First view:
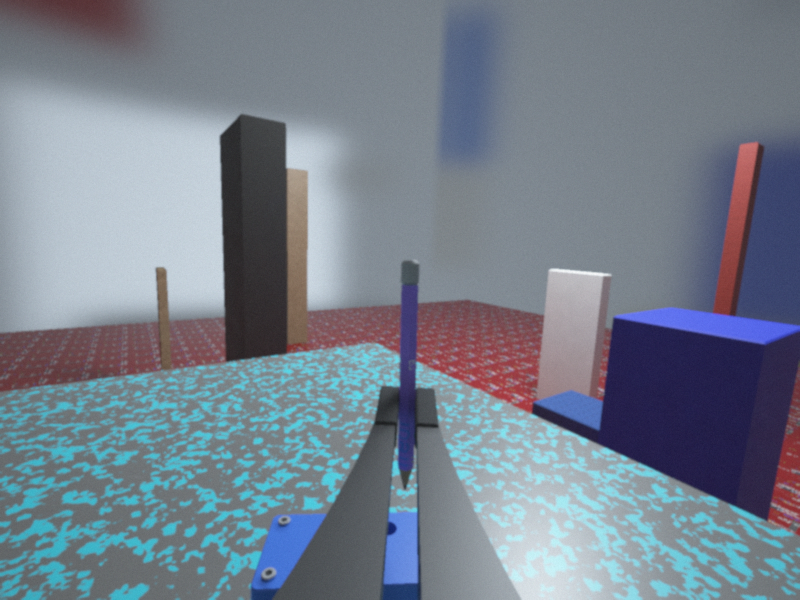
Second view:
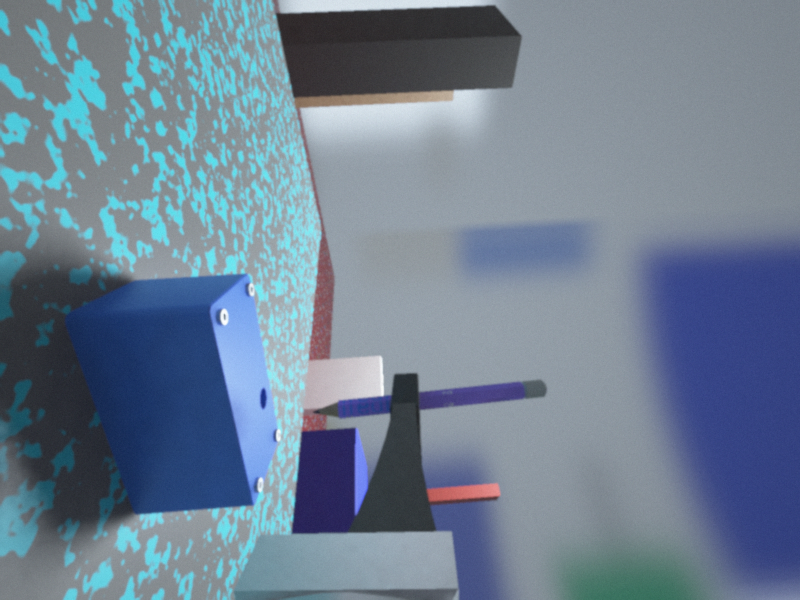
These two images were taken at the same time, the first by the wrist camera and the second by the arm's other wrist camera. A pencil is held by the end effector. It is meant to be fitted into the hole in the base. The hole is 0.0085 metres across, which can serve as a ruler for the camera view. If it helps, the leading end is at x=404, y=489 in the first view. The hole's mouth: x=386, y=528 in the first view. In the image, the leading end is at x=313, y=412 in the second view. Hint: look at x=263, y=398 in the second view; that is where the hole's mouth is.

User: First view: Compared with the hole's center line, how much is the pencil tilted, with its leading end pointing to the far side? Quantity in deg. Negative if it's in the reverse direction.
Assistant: -1.9

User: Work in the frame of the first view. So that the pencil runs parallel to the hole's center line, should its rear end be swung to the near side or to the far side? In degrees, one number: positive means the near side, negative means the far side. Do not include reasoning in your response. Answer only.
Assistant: +1.9

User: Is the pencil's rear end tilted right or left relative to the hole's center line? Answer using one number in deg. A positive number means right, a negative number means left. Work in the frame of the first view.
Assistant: -1.1

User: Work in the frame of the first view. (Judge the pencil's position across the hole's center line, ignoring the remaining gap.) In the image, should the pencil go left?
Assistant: Yes
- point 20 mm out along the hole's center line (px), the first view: x=388, y=485
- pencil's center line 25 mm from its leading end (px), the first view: x=406, y=432
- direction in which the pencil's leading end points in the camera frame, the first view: [-0.02, 0.99, 0.12]
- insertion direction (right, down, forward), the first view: [-0.04, 0.99, 0.15]
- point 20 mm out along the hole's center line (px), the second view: x=314, y=394
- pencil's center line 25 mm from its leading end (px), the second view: x=375, y=405
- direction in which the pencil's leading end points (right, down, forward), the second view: [-0.99, 0.09, -0.06]
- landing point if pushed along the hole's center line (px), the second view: x=264, y=415
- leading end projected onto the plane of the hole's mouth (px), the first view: x=403, y=530

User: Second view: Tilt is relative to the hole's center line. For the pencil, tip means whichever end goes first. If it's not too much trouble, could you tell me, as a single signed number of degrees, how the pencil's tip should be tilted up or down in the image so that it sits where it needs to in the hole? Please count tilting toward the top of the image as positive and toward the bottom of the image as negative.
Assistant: +1.9°

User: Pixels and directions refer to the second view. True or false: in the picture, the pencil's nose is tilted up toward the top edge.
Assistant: False
